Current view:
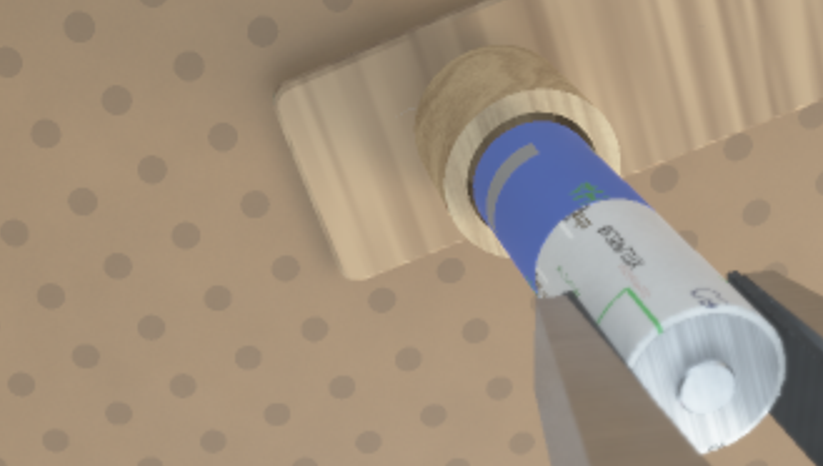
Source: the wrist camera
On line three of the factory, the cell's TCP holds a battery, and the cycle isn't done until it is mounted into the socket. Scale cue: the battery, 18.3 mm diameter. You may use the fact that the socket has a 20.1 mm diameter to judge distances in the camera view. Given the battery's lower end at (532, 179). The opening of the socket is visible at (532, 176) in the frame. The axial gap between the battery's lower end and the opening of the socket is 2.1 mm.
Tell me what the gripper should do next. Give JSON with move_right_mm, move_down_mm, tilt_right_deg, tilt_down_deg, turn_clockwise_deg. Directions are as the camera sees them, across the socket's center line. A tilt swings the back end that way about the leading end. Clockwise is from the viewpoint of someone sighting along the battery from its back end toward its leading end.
{"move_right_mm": 0.5, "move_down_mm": 0.2, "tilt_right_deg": -2, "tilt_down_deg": 0, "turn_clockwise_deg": 0}

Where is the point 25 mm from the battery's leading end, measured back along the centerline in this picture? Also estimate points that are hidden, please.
(585, 242)

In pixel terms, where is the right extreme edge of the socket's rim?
(597, 175)

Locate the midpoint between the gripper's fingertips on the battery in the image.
(646, 324)

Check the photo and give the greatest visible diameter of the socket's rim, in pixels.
137

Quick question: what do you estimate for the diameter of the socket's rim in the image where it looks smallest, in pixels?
119

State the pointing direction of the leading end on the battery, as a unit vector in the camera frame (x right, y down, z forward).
[-0.08, -0.47, 0.88]

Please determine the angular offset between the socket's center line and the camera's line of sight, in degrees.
24

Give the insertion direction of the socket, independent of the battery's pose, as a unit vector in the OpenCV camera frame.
[-0.05, -0.47, 0.88]

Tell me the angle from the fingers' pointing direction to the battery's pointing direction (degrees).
0

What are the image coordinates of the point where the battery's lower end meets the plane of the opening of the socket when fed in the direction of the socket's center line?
(529, 175)
